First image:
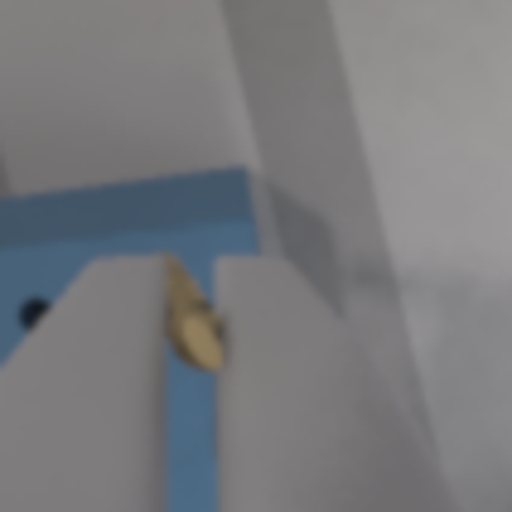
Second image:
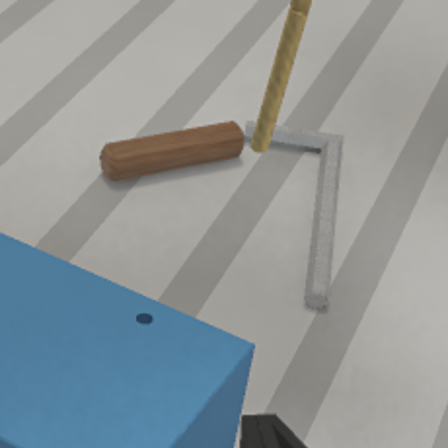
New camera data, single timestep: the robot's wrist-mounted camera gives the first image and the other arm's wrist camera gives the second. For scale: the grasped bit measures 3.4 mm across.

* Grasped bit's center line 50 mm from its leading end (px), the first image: (197, 333)
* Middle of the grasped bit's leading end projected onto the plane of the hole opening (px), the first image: (168, 196)
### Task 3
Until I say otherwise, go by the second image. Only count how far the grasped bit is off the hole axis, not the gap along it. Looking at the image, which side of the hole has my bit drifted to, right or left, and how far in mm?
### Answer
Right, 17.8 mm
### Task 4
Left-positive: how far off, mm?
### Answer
-17.8 mm
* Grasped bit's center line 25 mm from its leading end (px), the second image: (298, 10)
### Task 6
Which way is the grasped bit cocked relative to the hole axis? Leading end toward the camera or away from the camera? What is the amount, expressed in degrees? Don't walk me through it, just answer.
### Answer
Toward, 4.3 degrees
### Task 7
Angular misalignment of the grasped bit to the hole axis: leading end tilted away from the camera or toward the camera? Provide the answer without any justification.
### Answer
Toward
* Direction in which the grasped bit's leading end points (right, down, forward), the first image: [-0.05, -0.08, 1.00]
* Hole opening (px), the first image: (36, 315)
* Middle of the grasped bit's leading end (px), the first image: (163, 273)
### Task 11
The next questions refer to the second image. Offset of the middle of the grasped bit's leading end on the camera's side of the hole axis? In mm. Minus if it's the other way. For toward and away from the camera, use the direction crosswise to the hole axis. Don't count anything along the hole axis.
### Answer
-3.3
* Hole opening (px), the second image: (144, 318)
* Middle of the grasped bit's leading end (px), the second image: (258, 149)
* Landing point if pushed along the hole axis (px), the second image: (228, 319)
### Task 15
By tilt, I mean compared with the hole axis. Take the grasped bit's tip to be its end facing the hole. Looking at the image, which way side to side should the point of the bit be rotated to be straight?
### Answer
Right
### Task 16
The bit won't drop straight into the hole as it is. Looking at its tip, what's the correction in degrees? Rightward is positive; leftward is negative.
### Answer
+6.2°
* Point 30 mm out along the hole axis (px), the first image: (12, 387)
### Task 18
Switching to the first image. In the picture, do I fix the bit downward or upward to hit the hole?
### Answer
Fix it downward in the picture.
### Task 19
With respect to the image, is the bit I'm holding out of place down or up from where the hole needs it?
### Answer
up
